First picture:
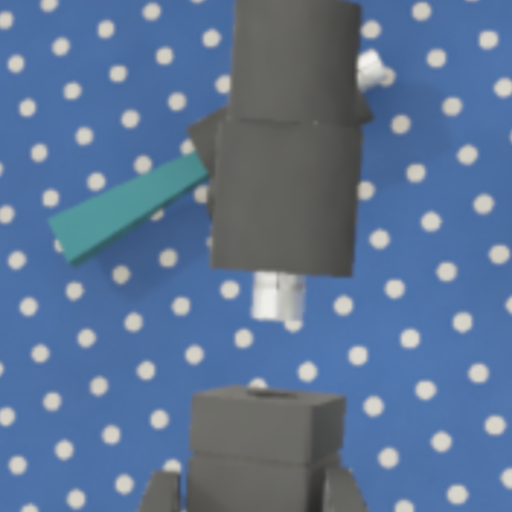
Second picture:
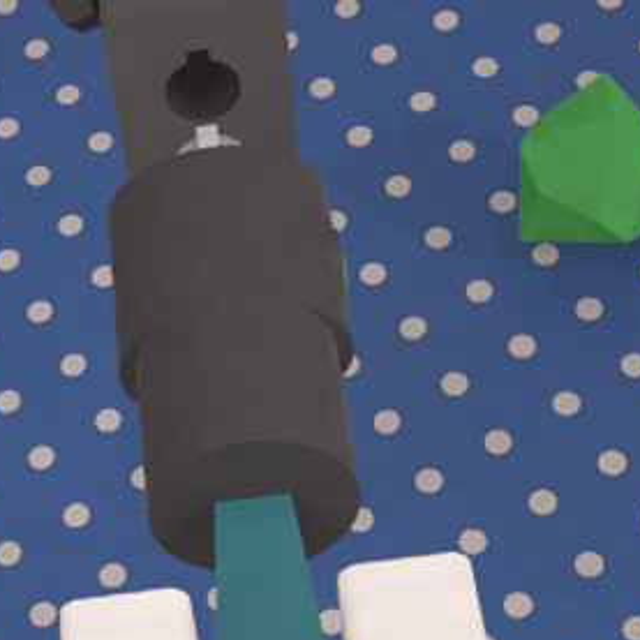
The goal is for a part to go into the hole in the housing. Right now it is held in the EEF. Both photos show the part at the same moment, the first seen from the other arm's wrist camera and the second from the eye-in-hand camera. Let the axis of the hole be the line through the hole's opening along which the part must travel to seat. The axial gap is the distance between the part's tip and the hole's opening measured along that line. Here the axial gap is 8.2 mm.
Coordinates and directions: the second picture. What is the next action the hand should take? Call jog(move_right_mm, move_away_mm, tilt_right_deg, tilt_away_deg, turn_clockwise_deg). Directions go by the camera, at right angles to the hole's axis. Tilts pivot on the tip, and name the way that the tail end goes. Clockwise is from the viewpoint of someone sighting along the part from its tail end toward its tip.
jog(0.0, 0.0, 0, 0, 0)
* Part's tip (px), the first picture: [277, 319]
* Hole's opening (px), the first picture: [271, 394]
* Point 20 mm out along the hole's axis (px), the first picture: [284, 208]
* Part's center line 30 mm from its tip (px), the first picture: [296, 34]
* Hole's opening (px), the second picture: [202, 90]
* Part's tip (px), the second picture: [211, 162]
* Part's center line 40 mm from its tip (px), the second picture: [265, 597]
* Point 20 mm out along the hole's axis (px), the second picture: [225, 274]
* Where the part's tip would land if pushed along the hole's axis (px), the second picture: [202, 90]
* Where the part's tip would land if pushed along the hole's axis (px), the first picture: [272, 394]
